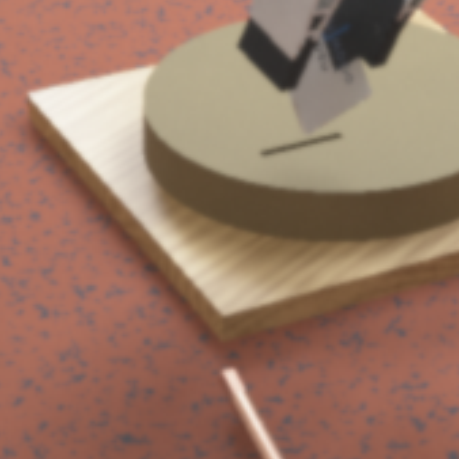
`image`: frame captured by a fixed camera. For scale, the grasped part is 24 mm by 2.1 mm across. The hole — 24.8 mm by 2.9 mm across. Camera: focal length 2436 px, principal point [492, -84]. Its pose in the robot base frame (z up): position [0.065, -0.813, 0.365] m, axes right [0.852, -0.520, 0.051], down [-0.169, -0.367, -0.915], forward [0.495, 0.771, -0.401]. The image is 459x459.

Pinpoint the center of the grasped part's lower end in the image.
[338, 114]
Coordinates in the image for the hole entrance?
[301, 144]
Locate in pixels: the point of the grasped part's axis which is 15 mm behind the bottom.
[320, 63]
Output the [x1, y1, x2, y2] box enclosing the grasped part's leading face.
[303, 94, 373, 135]
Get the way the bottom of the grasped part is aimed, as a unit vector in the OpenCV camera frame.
[0.30, 0.92, 0.26]
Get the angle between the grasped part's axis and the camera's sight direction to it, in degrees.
72°
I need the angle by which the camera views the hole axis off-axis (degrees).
61°
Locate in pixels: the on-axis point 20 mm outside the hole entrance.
[303, 79]
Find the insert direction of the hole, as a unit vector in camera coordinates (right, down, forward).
[-0.05, 0.91, 0.40]
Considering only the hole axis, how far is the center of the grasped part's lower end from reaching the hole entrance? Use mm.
18.6 mm
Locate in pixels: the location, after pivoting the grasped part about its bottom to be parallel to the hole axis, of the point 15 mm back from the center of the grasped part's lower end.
[339, 64]
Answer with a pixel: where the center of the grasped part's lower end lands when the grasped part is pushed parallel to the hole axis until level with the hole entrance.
[336, 176]
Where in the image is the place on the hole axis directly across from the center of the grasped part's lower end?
[303, 83]
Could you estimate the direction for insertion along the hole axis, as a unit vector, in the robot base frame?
[0.00, 0.00, -1.00]
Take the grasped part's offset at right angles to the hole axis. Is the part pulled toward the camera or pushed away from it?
pulled
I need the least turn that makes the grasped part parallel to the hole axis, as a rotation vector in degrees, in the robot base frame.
[17, 13, 0]
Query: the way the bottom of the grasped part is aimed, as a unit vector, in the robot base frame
[0.23, -0.29, -0.93]
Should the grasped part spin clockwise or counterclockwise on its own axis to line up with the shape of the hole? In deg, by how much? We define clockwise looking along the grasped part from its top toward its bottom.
Clockwise, 15°
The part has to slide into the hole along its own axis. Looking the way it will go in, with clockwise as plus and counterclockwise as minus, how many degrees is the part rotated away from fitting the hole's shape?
-15°
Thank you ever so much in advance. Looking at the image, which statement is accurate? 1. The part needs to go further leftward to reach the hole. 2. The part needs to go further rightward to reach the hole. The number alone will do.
1
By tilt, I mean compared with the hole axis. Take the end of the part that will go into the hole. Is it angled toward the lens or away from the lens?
Toward the lens
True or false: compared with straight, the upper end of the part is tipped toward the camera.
False
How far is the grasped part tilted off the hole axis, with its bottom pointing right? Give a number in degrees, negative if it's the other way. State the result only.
+20
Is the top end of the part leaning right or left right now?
Left
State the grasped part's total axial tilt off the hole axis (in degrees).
22°
